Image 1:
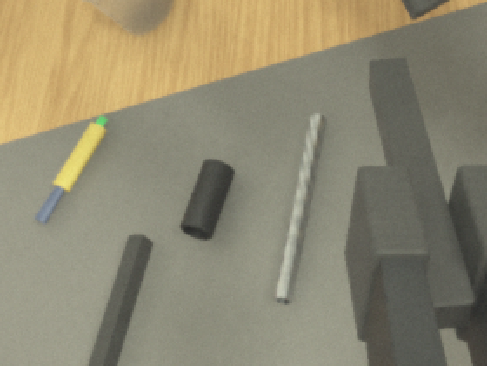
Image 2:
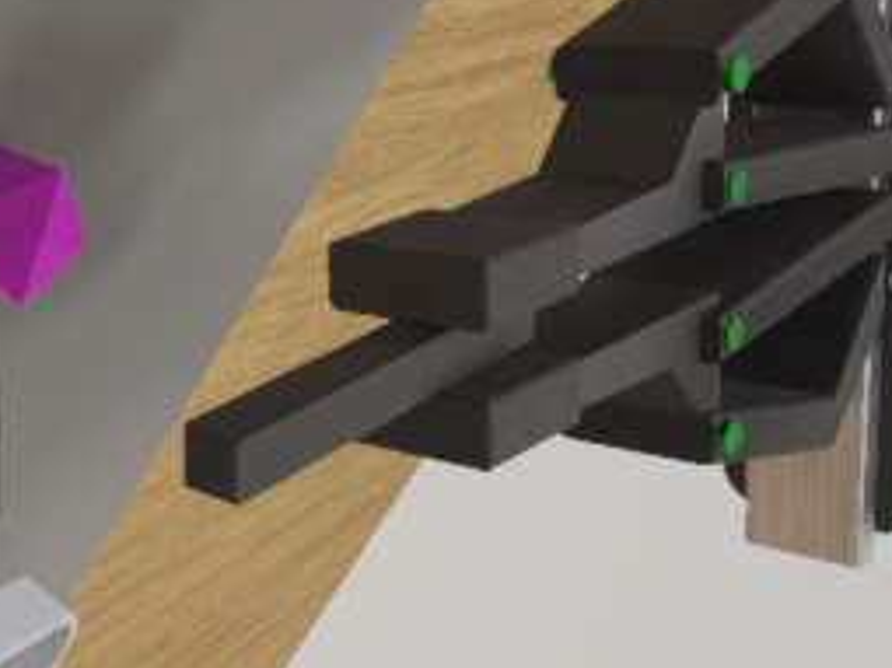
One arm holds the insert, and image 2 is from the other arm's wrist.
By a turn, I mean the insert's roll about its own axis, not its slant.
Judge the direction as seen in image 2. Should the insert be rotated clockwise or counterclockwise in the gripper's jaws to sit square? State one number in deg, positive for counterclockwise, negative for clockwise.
+6
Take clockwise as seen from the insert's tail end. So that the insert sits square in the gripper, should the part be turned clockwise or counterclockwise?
Clockwise
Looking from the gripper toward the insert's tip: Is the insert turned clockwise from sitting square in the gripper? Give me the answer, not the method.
No
